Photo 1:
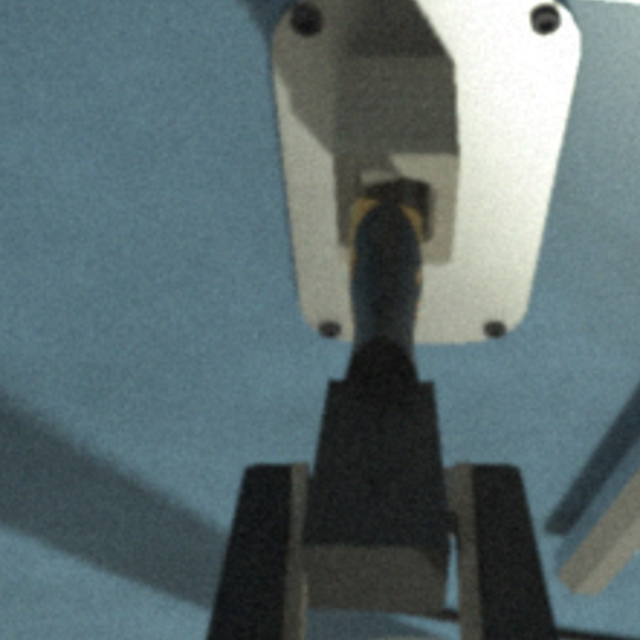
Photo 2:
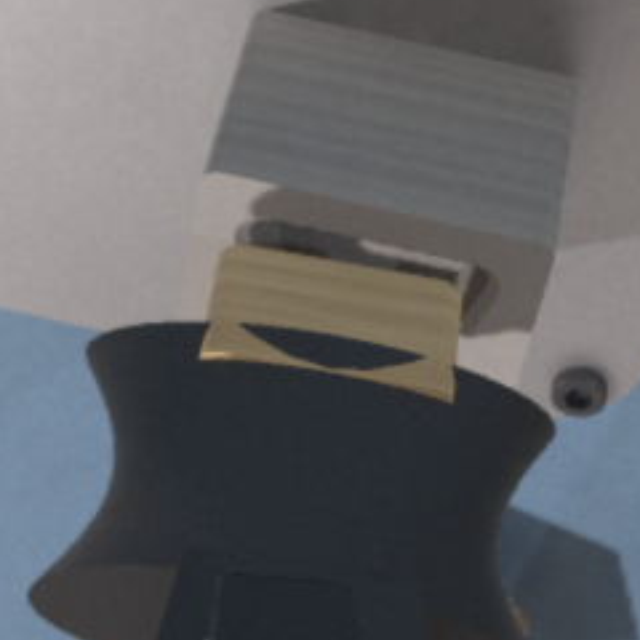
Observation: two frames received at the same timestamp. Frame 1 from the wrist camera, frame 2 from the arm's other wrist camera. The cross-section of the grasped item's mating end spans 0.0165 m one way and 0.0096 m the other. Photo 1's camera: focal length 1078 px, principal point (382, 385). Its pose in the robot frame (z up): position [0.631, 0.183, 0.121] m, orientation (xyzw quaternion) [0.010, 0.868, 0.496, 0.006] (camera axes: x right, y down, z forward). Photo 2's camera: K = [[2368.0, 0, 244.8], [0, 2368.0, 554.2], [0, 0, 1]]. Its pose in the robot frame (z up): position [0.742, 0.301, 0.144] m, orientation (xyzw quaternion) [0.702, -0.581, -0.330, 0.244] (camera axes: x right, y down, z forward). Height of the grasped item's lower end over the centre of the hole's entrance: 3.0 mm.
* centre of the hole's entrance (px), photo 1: (395, 213)
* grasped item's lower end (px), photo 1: (387, 237)
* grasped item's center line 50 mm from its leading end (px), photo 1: (376, 554)
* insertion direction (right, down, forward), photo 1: [0.00, -0.86, 0.51]
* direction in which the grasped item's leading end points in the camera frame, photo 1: [0.03, -0.83, 0.56]
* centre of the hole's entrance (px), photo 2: (358, 303)
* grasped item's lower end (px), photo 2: (331, 312)
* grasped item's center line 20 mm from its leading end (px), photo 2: (303, 522)
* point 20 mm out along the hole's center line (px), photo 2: (311, 509)
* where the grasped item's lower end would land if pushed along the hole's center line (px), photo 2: (338, 284)
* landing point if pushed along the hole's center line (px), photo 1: (386, 220)
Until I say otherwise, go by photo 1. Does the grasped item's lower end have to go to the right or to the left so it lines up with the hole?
right
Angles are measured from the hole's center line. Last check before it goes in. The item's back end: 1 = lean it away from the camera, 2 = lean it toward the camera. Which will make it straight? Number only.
1
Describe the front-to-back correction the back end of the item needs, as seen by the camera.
Leaning away from the camera
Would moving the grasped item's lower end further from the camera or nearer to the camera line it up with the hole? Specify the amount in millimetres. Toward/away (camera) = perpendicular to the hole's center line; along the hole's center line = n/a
nearer, 1.6 mm
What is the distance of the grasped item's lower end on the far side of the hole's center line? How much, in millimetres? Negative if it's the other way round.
1.6
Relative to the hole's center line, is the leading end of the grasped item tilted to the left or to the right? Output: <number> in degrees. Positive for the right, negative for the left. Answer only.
2
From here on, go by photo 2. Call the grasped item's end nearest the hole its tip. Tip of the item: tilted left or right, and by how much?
Left by 4°
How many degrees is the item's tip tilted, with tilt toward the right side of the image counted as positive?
-4°
